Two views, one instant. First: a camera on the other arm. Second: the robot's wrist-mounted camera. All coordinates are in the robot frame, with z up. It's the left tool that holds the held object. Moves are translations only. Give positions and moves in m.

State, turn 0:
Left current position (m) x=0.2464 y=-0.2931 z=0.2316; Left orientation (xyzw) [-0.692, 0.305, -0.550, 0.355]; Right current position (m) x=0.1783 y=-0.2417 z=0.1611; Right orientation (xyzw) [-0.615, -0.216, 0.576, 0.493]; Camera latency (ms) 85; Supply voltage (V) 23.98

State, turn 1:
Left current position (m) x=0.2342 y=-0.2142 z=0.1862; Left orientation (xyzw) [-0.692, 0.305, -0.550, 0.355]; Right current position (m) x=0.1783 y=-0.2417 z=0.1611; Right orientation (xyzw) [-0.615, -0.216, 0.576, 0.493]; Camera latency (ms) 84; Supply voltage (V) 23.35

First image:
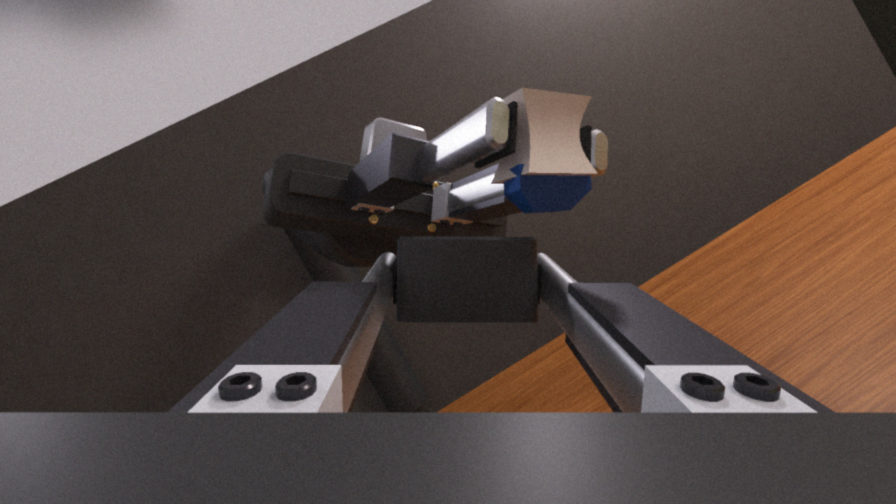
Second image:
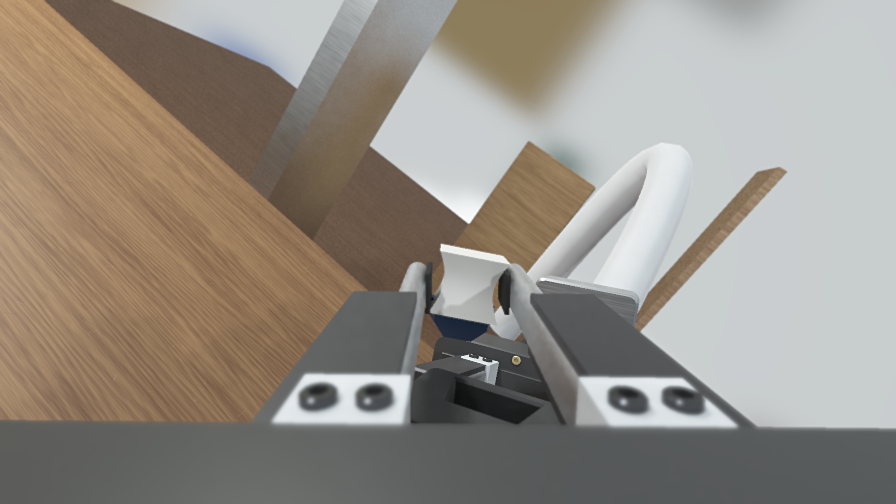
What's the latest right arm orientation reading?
[-0.615, -0.216, 0.576, 0.493]
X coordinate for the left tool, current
0.2342 m
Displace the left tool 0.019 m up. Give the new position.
x=0.2342 y=-0.2142 z=0.2052
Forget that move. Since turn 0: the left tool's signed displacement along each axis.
x=-0.0122 y=0.0789 z=-0.0454
